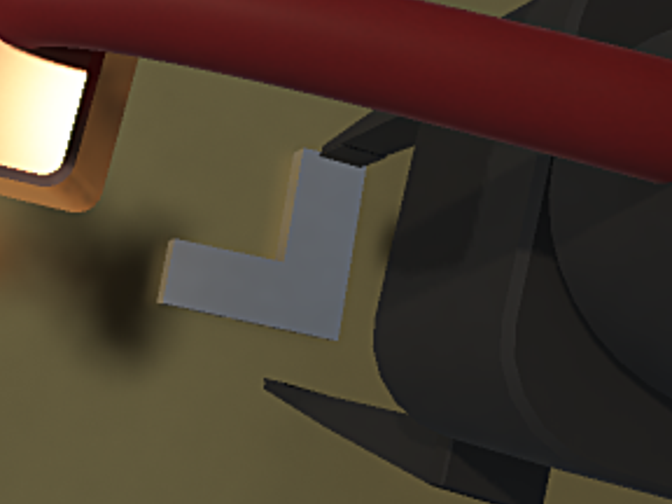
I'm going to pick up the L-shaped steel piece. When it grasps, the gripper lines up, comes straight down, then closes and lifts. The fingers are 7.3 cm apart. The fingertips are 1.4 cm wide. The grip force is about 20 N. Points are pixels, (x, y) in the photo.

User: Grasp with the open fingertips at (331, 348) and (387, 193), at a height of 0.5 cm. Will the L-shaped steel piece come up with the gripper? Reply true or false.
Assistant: false
